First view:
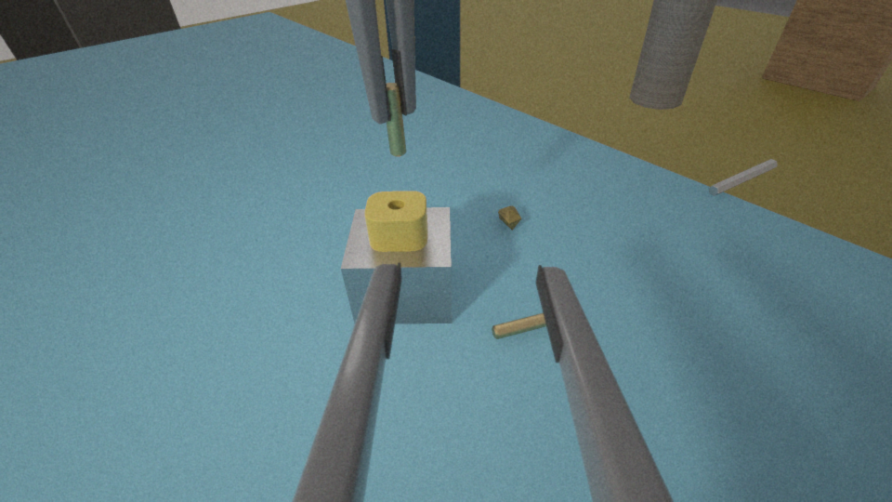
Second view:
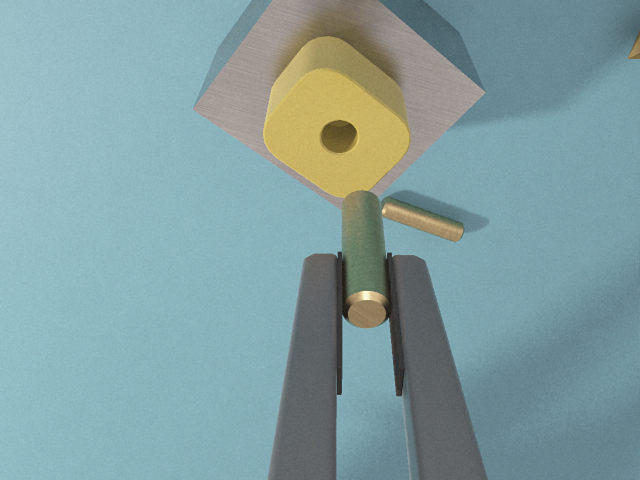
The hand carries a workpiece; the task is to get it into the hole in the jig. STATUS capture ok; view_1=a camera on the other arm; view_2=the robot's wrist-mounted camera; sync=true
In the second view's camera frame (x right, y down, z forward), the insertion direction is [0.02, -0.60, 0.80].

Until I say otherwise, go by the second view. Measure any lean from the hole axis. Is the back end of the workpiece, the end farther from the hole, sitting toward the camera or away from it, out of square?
Toward the camera
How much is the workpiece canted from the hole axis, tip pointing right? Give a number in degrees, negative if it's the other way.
0
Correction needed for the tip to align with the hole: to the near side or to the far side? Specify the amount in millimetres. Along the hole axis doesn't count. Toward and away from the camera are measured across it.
0.4 mm to the near side
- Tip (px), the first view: (398, 153)
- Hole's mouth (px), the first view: (396, 204)
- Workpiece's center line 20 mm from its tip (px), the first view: (393, 114)
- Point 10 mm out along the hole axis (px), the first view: (394, 188)
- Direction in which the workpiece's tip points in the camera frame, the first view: [0.05, 0.76, 0.64]
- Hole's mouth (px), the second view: (339, 137)
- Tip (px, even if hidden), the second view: (361, 204)
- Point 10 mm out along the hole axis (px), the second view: (339, 158)
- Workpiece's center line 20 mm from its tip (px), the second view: (364, 263)
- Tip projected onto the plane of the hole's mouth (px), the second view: (357, 138)
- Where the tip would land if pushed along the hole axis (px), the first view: (403, 201)
